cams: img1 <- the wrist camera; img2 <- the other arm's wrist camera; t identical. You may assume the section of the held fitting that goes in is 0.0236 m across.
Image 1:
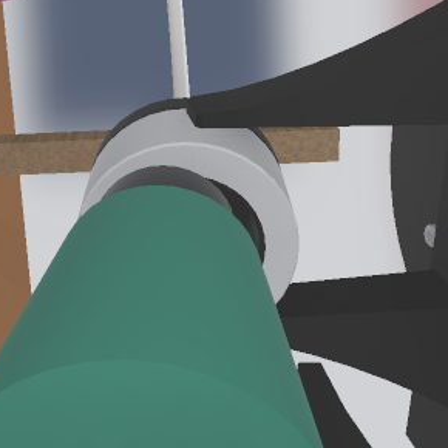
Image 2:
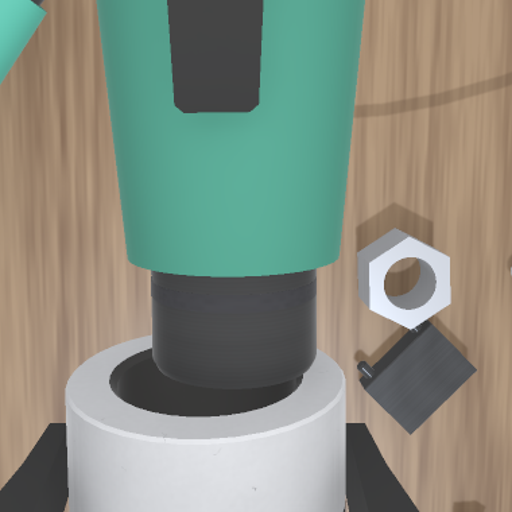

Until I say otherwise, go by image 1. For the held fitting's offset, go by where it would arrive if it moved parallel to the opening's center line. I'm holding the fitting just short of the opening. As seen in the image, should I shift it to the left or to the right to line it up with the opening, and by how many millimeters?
To the right, 3.7 mm
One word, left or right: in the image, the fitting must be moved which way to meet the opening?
right
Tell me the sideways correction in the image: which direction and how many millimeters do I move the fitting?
Right, 3.7 mm
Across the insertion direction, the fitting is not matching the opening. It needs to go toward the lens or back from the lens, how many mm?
Back from the lens, 3.9 mm.
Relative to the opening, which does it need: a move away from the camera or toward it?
away
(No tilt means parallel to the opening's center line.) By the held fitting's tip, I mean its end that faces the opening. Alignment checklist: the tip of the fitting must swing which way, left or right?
left
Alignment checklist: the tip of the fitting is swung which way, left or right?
right
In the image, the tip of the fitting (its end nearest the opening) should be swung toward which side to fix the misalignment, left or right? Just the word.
left
